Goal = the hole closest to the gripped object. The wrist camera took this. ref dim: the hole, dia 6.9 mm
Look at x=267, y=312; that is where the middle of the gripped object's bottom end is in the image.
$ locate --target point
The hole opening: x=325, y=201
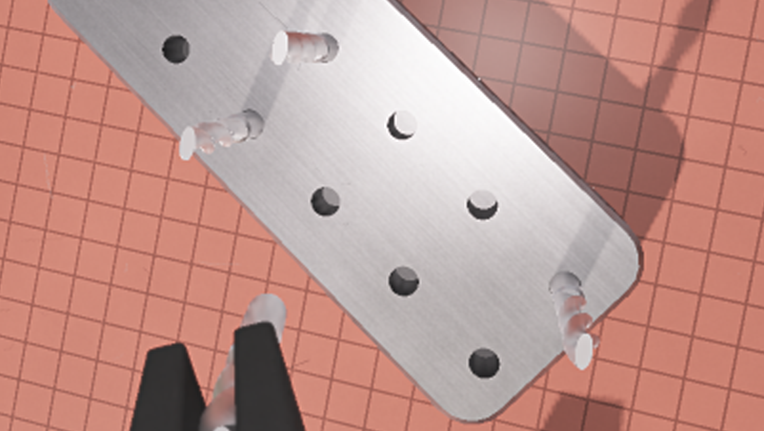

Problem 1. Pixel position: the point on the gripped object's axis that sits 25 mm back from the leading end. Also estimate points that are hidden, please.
x=256, y=345
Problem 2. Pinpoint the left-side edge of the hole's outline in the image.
x=310, y=201
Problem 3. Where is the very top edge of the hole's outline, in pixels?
x=325, y=186
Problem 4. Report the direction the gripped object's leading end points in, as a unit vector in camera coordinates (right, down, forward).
[0.09, 0.04, 1.00]
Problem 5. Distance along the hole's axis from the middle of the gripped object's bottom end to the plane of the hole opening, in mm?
Unclear from nearly end-on: about 72 to 101 mm. A side view would settle it.
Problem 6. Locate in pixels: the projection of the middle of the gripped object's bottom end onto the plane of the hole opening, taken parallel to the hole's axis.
x=334, y=234
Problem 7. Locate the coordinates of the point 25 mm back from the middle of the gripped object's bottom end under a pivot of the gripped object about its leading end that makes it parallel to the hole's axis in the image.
x=233, y=350
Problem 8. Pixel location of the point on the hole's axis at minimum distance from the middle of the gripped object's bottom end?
x=254, y=265
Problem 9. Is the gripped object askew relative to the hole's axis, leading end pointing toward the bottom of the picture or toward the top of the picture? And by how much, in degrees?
1.9° down
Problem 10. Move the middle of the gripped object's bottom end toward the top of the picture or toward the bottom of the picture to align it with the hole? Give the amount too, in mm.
7.5 mm up
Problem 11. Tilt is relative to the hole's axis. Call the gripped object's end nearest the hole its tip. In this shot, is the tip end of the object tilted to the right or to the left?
It's tilted to the left.
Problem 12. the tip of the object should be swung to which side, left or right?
right
